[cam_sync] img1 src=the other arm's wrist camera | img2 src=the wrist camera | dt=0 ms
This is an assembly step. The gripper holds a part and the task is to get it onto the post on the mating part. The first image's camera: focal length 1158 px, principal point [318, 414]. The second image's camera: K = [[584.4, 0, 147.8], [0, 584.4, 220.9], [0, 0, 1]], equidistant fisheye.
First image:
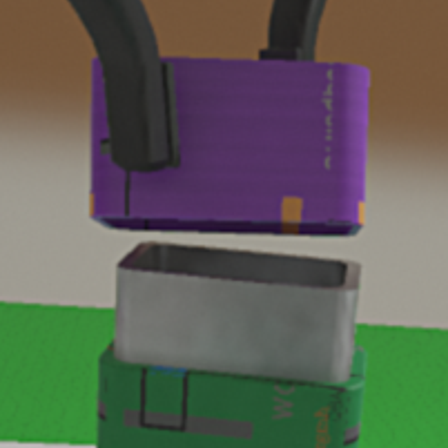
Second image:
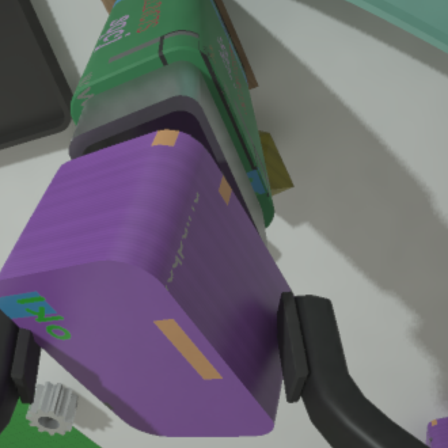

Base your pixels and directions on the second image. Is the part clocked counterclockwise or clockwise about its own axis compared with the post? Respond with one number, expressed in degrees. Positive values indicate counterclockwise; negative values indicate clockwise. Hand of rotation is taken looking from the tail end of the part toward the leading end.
5
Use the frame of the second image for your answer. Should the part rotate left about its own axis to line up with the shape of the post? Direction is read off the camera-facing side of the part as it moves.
no
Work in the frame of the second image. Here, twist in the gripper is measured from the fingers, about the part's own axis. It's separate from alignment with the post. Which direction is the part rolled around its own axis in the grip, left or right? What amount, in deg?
left, 31°
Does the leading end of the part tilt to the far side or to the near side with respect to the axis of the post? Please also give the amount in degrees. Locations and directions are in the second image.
near side, 11°
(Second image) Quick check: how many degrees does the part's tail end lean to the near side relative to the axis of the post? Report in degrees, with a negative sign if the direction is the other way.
-11
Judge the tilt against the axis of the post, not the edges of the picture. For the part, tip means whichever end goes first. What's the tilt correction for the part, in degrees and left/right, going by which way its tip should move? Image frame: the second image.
13° left
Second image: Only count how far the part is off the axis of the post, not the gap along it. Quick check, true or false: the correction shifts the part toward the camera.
True
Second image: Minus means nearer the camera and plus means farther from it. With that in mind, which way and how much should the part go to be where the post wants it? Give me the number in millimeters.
-3.0 mm
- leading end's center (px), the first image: [229, 227]
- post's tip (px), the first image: [243, 264]
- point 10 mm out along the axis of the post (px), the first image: [246, 215]
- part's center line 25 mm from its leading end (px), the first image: [232, 101]
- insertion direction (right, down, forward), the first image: [-0.08, 0.94, 0.34]
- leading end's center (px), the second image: [181, 244]
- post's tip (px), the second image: [175, 210]
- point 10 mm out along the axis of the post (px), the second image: [174, 240]
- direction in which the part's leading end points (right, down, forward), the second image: [0.28, -0.70, 0.65]
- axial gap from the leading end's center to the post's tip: 7.3 mm
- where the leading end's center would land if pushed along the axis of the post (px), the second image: [181, 222]
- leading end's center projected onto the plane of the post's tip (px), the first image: [227, 262]
